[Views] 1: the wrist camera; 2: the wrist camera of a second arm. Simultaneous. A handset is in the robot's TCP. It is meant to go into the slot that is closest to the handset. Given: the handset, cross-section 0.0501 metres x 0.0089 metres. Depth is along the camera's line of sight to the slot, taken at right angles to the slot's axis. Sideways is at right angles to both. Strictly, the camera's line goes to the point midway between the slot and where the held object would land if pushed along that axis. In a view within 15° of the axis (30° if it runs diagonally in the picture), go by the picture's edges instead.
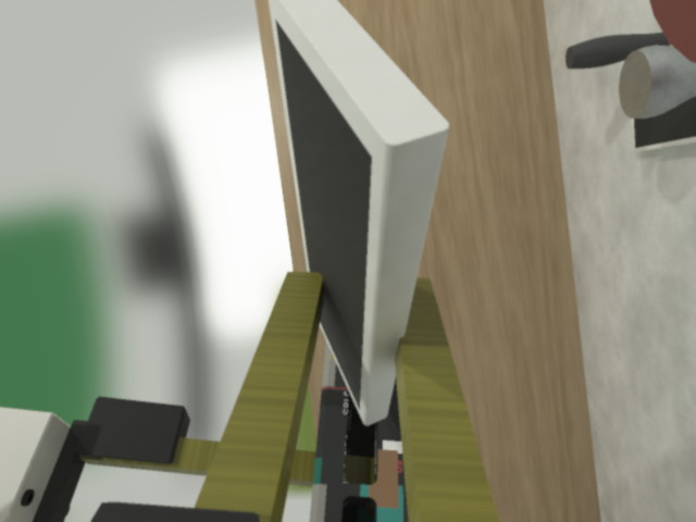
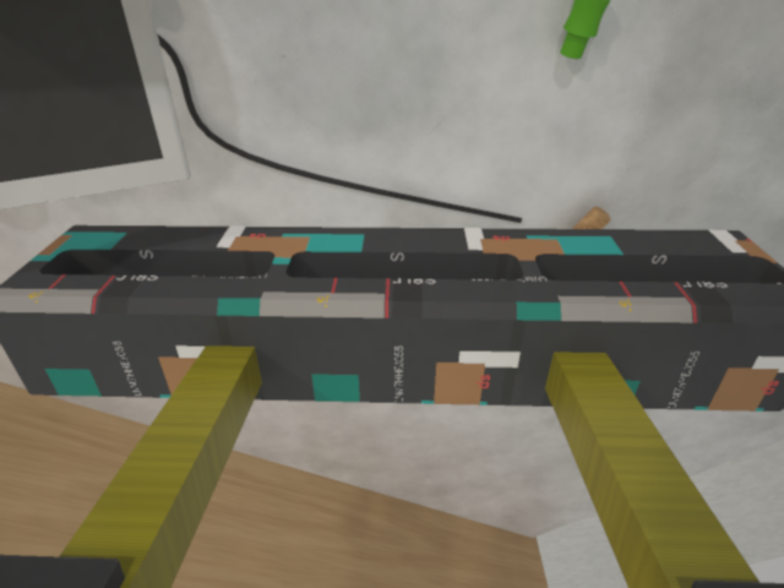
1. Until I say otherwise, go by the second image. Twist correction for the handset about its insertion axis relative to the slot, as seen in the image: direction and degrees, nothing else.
clockwise 27°

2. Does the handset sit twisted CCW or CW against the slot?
It sits twisted 27° CCW.

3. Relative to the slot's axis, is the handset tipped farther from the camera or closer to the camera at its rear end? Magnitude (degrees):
1° closer

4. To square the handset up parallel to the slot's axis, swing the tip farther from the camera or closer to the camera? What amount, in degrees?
1° closer

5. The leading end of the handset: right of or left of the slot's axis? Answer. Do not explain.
left

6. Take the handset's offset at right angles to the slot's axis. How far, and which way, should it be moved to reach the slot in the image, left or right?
13.9 mm right

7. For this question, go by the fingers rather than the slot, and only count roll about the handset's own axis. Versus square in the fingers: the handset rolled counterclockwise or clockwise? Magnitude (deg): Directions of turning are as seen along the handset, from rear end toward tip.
27° counterclockwise
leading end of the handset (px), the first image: [347, 358]
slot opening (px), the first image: [363, 409]
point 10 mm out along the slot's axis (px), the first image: [364, 401]
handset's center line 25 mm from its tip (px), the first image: [346, 326]
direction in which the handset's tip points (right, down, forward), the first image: [0.02, 0.57, 0.82]
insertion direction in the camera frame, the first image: [0.01, 0.58, 0.82]
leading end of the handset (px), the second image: [60, 191]
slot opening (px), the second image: [159, 262]
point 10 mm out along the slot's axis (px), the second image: [147, 223]
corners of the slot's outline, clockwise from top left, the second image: [34, 274], [63, 248], [277, 251], [266, 277]
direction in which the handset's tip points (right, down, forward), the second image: [0.01, 0.81, 0.58]
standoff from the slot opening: 20.3 mm
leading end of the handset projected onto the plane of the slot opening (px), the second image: [94, 277]
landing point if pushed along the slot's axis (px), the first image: [346, 378]

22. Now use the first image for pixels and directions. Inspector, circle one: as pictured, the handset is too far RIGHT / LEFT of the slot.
Left

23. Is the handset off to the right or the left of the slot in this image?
The left
